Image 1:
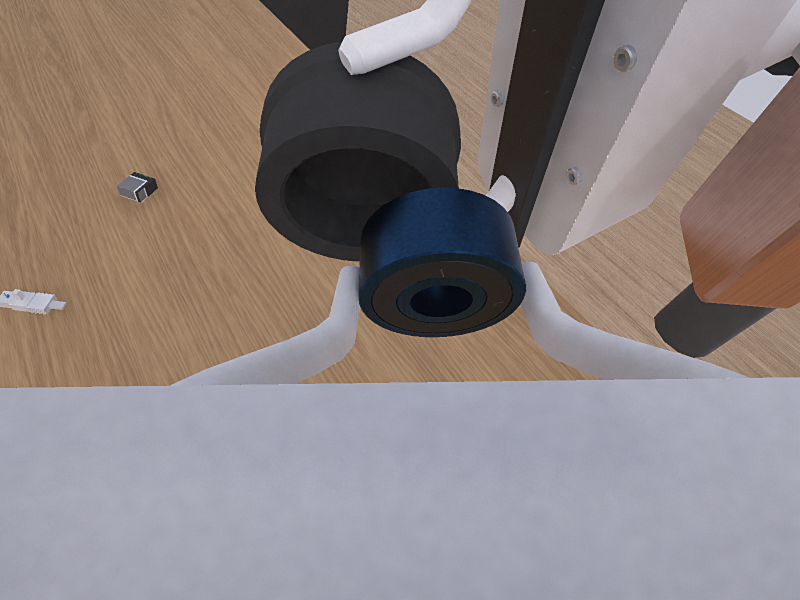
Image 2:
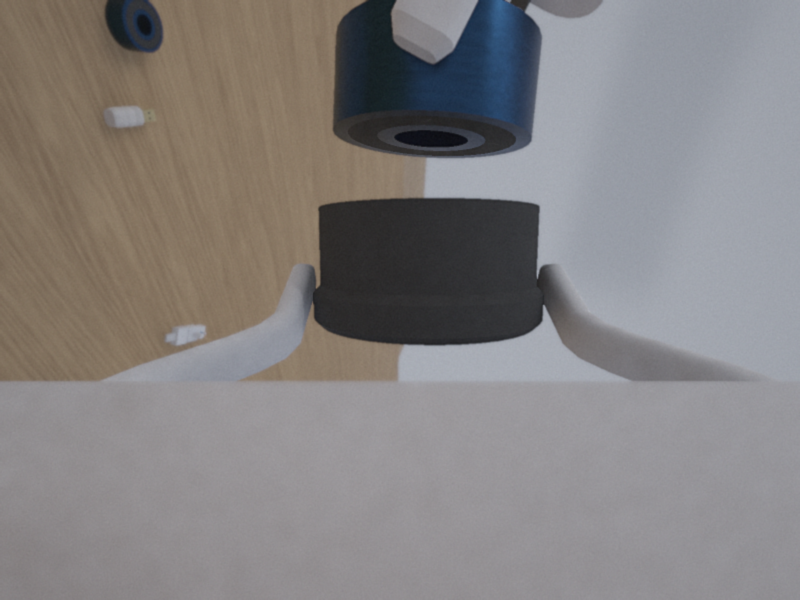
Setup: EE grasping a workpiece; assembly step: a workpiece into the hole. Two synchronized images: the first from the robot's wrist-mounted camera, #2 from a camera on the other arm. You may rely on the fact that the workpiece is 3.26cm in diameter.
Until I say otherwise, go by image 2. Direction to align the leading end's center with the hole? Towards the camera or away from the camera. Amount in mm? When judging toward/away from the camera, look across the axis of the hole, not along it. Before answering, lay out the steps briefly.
Image 2: leading end at (430, 139), hole at (427, 209)
Image 1: leading end at (436, 243), hole at (359, 208)
Let g be the gap along the axis, d the offset away from image 2's camera, and s the offset to the right in image 2
s ≈ 0.6 mm
In image 2 it looks 11.4 mm out along the axis: 1.0 g - 0.08 d = 11.4
In image 1 it looks 16.9 mm across the axis (right is positive): -0.99 d - 0.11 s = 16.9
Solving: g = 10.0 mm, d = -17.1 mm
So: away, 17.1 mm
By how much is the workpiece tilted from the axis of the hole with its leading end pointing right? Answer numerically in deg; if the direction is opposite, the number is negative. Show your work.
Leading end at (430, 139)
10 mm back along its center line: (435, 75)
If it were straight, that would be at (431, 76)
The difference has a component of 3.7 px right
At about 6.11 px/mm, that's 3.7 / 6.11 = 0.6 mm
Its rear end leans asin(0.6 / 10) = 3° that way, so its leading end points left
So: -3
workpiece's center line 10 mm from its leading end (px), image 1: (439, 282)
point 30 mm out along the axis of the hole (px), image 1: (353, 330)
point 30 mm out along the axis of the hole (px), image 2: (428, 57)
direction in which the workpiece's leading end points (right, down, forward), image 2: [-0.06, 0.99, 0.15]
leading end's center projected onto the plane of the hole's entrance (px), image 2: (430, 200)
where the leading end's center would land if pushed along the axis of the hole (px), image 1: (434, 206)
